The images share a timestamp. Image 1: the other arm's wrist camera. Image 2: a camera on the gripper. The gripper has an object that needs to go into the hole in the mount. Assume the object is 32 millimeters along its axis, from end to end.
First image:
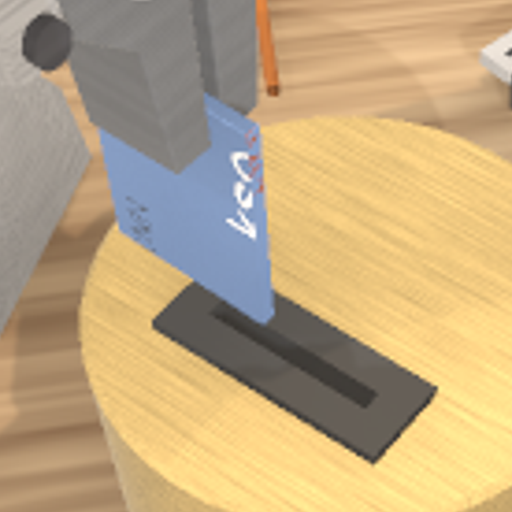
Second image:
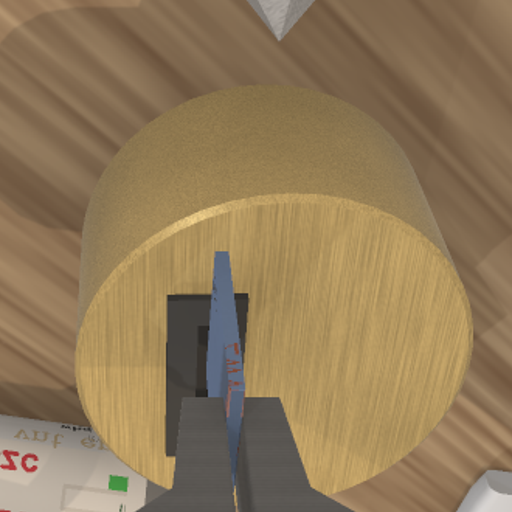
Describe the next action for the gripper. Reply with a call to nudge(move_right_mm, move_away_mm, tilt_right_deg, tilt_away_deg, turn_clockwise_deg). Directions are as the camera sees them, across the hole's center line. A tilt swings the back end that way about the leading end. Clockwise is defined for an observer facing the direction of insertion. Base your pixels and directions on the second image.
nudge(-3.2, 16.2, 0, -2, -1)
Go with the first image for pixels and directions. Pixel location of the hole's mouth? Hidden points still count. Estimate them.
(292, 353)
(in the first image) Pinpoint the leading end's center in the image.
(195, 273)
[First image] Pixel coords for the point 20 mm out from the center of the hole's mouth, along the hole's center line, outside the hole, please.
(282, 242)
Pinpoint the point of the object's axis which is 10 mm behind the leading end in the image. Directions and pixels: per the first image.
(187, 219)
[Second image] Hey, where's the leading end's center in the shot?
(216, 313)
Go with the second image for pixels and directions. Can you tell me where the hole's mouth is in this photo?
(204, 383)
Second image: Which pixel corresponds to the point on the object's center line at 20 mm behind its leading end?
(225, 396)
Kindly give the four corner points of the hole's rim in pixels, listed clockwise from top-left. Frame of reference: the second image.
(198, 325), (215, 325), (210, 436), (194, 436)
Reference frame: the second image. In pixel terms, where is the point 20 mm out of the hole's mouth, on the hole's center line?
(211, 463)
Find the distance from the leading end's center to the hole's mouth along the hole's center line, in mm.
2
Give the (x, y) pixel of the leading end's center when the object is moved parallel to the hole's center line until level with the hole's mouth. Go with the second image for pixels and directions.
(215, 305)
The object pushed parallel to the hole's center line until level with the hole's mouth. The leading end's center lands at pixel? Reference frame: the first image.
(197, 285)
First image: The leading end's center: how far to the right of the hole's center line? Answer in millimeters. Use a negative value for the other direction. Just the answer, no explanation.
-11
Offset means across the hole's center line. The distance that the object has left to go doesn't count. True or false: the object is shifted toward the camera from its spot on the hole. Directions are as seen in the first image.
False
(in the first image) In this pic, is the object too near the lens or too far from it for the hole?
Too far
